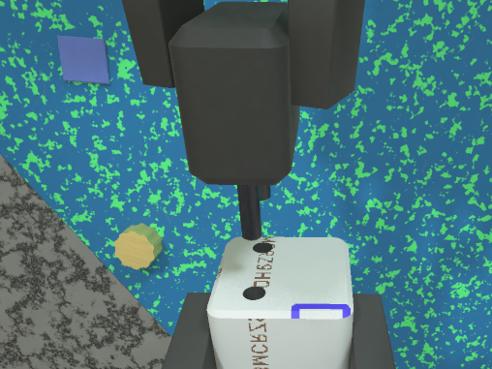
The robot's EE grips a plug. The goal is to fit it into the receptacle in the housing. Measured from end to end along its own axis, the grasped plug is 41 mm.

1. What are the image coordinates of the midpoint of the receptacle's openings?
[258, 268]
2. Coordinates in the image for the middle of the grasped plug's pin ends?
[257, 216]
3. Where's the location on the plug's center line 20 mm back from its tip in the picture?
[250, 130]
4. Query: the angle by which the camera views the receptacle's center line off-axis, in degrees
56
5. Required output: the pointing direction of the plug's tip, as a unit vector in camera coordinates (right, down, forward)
[-0.01, 0.81, 0.59]
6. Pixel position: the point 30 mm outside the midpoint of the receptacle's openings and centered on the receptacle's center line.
[248, 145]
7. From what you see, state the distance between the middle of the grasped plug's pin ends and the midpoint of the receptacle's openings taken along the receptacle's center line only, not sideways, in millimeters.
11.2
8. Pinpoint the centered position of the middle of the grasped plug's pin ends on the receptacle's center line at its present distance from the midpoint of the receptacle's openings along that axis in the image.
[255, 227]
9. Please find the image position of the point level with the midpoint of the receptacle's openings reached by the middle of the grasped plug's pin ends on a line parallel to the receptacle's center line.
[260, 256]
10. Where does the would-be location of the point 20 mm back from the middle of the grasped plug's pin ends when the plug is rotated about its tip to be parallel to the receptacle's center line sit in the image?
[250, 130]
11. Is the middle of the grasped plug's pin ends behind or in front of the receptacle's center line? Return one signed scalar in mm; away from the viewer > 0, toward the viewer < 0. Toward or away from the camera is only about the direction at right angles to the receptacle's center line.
5.2
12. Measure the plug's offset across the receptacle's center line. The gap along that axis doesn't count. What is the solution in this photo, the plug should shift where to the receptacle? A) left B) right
A
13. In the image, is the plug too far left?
No
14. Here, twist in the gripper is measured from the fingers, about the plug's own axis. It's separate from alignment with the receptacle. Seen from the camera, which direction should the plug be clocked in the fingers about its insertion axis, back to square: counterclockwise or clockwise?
clockwise
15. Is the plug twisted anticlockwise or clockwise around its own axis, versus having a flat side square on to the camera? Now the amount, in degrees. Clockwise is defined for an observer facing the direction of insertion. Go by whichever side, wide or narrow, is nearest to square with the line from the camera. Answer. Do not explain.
9° clockwise
